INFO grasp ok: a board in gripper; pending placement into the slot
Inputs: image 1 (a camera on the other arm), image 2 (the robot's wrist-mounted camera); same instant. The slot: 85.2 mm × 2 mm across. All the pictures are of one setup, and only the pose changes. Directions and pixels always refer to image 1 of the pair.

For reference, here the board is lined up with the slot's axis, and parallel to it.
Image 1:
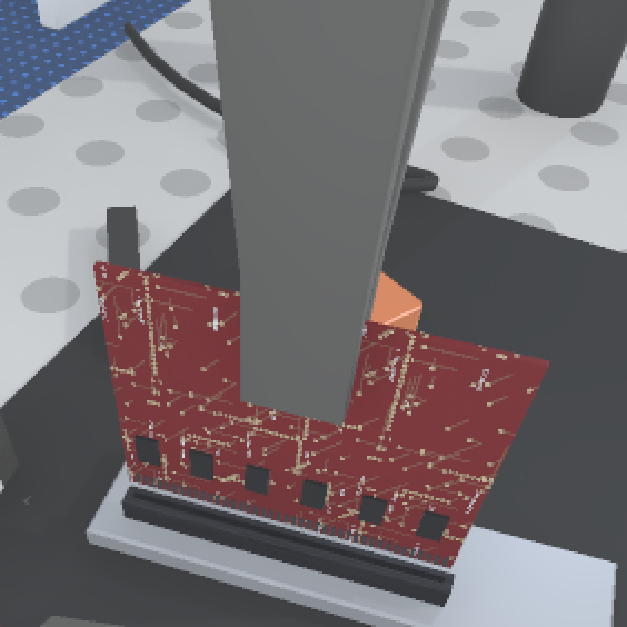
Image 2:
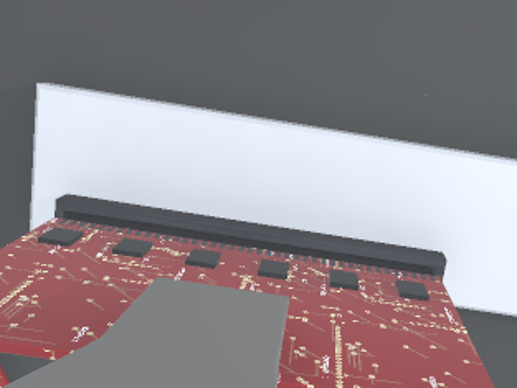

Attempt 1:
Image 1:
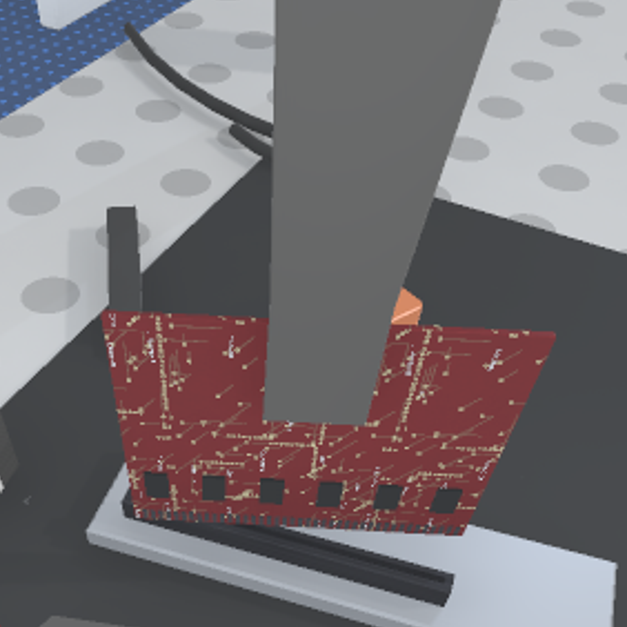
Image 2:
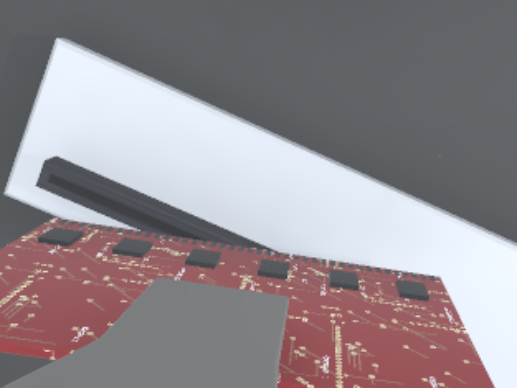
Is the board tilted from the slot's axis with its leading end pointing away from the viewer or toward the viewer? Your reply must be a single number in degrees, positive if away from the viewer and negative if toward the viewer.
0

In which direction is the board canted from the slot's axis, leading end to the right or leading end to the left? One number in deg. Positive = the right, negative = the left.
0

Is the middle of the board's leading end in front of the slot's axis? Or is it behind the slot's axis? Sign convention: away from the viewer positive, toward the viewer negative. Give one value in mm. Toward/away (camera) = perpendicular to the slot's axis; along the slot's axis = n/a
3
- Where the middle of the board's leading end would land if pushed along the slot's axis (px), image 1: (297, 529)

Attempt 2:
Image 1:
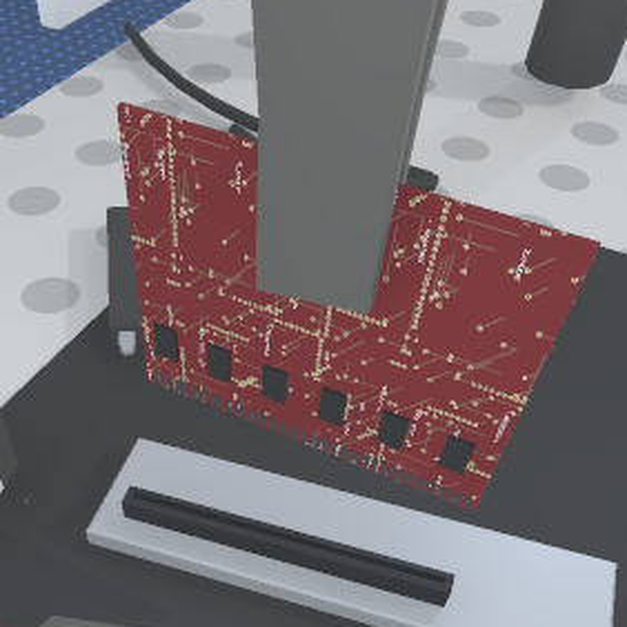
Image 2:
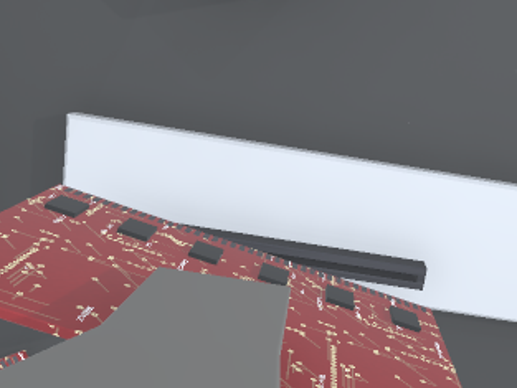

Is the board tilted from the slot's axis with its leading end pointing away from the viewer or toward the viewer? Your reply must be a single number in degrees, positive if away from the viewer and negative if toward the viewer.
0

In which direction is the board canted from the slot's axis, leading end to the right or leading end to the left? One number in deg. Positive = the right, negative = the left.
0

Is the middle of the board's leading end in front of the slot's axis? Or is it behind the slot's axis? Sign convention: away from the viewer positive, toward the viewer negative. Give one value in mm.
8
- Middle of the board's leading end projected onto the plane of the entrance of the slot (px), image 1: (292, 512)
